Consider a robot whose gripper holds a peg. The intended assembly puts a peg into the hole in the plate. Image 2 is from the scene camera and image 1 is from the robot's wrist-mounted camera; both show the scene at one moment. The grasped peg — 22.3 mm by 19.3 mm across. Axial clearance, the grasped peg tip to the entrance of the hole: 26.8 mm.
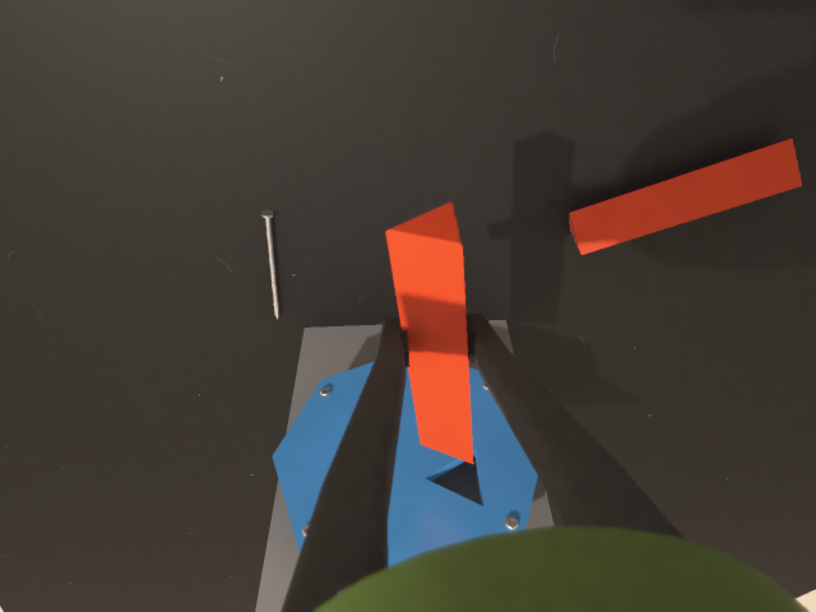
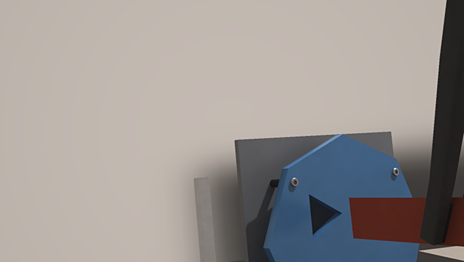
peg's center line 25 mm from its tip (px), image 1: [449, 402]
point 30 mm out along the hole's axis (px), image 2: [356, 217]
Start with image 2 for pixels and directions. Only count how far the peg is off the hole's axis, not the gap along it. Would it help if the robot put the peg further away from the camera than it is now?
No
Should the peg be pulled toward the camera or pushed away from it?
pulled
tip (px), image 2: [358, 216]
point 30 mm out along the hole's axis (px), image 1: [463, 436]
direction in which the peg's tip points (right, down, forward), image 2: [-0.57, 0.09, 0.81]
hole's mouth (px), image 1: [461, 476]
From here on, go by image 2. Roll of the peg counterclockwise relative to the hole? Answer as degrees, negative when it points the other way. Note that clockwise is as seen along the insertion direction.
2
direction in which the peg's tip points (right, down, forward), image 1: [0.11, 0.74, 0.66]
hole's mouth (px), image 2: [321, 216]
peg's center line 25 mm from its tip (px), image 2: [394, 217]
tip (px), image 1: [453, 441]
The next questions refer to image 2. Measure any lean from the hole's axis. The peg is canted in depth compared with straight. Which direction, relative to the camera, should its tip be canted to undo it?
Away from the camera
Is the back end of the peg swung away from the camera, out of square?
Yes
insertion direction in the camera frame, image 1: [0.03, 0.74, 0.67]
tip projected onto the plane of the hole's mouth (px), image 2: [327, 215]
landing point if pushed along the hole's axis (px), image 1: [451, 476]
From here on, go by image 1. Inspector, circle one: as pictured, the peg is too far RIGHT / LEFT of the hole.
Left
